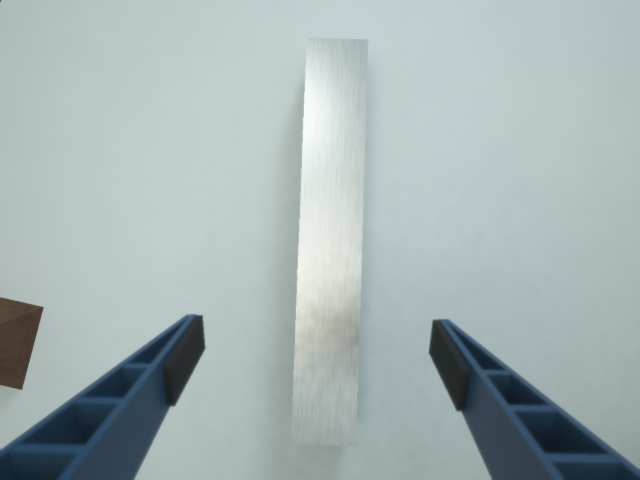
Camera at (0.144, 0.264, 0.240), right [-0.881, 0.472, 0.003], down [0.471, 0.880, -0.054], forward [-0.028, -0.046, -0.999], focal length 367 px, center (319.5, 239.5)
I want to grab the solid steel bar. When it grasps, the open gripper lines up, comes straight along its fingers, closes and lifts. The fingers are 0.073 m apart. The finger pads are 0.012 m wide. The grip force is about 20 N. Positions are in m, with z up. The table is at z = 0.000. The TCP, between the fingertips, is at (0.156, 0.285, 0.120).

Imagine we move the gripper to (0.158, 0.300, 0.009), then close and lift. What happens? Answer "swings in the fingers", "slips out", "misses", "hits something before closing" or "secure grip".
swings in the fingers

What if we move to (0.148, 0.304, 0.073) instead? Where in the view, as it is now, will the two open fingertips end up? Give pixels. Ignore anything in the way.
(272, 340) and (434, 343)

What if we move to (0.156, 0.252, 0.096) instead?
(185, 245) and (371, 248)

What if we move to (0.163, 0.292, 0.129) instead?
(186, 368) and (432, 373)

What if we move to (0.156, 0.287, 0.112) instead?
(215, 332) and (426, 336)
